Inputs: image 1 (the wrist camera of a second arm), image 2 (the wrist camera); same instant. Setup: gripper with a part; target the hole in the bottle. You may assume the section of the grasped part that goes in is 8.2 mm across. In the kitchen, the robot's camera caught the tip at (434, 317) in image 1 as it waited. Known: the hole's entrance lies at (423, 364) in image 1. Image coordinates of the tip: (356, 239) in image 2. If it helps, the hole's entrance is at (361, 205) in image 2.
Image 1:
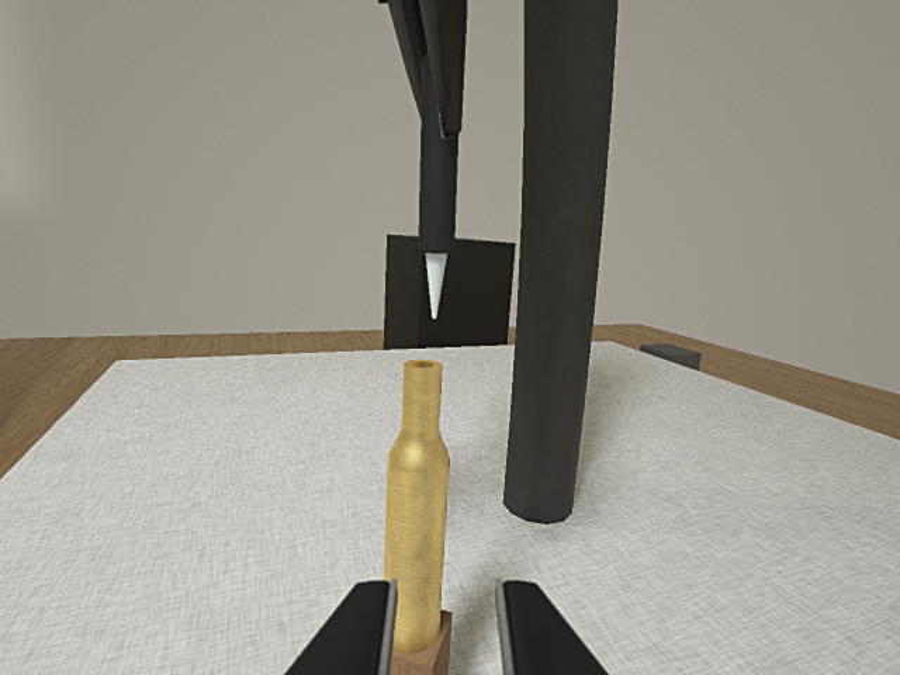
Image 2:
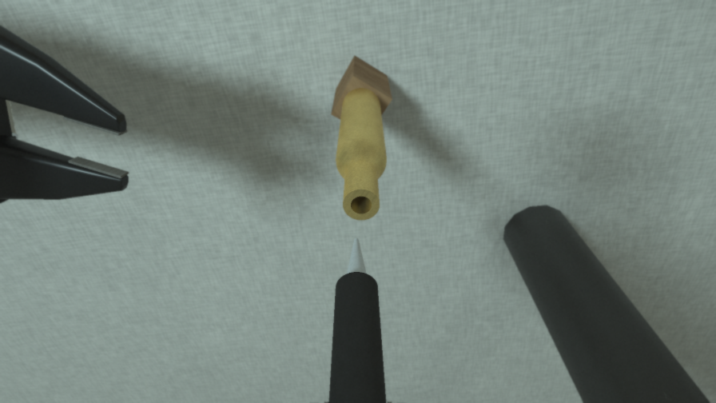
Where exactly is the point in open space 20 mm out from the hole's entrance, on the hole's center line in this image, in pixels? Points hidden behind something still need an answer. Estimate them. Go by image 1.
(425, 315)
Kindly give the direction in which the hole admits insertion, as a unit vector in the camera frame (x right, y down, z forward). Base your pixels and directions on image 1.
[-0.06, 0.98, 0.21]
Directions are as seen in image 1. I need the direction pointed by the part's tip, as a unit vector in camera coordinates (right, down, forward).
[-0.03, 0.98, 0.20]
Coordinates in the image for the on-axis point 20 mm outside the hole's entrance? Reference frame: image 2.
(361, 234)
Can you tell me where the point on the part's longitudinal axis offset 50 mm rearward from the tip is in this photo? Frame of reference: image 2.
(357, 350)
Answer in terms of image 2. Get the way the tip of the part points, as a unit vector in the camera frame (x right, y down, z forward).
[-0.01, -0.52, 0.85]
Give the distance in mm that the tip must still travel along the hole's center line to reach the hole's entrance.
19.5 mm
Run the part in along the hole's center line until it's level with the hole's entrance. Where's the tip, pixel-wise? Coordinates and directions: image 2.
(356, 211)
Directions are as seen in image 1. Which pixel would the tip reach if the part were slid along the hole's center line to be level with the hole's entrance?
(431, 365)
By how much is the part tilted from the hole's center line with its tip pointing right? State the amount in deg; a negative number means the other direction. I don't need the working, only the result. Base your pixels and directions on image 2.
-1
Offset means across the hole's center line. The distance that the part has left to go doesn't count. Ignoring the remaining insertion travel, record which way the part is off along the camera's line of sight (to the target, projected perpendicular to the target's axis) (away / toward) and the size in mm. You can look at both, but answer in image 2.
Away, 3.1 mm
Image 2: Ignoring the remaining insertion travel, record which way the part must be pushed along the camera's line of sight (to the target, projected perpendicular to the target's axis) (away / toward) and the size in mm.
Toward, 3.1 mm
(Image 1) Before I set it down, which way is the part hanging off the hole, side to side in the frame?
Right
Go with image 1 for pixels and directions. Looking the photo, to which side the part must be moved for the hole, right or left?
Left
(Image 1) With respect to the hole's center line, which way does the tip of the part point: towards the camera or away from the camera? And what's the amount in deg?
Towards, 1°
